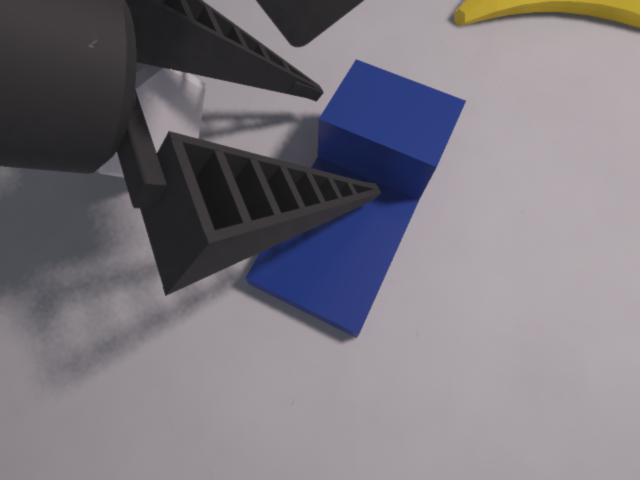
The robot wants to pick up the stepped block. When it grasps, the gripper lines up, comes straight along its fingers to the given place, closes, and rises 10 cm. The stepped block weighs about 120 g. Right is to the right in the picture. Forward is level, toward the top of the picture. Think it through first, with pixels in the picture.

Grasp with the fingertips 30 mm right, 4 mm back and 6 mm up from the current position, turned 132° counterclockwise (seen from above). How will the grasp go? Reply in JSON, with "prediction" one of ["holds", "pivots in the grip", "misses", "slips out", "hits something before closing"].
Open fingertips: (385, 187) and (426, 96)
Their height above the table: 24 mm
Way in: clear.
The fingers overlap it by 24 mm from their tips.
Width at the pads: 41 mm
Once gripped, the pads press on it head-on.
Weight: about 120 g
Center of mass: (370, 169)
The pads can hold that.
Answer: {"prediction": "holds"}
